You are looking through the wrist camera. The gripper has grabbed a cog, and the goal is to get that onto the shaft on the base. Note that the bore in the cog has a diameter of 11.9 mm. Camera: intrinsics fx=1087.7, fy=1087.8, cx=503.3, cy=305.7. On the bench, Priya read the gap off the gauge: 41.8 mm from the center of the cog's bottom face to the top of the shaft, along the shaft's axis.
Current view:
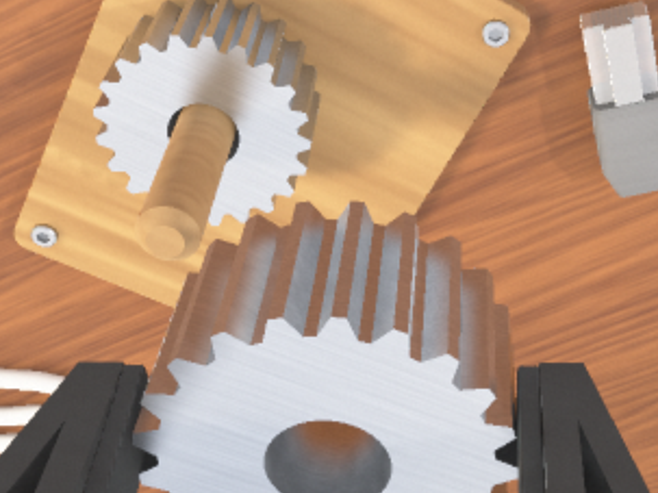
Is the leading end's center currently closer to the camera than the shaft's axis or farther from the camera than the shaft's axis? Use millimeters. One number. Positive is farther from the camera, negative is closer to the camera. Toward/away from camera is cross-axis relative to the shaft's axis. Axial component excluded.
-22.9
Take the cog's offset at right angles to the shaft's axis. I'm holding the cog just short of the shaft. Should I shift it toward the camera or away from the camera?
I should shift it away from the camera.
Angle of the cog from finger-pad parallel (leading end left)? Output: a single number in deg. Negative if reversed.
0
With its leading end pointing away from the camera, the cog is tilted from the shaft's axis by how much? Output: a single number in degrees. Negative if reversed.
-1
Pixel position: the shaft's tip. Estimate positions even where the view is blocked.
(165, 241)
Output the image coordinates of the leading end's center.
(346, 342)
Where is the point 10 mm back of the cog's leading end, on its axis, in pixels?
(337, 405)
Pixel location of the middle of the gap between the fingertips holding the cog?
(335, 387)
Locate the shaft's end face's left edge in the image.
(146, 237)
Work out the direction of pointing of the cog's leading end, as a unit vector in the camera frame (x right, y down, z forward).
[-0.02, -0.61, 0.79]
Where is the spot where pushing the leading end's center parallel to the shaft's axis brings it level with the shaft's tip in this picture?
(366, 151)
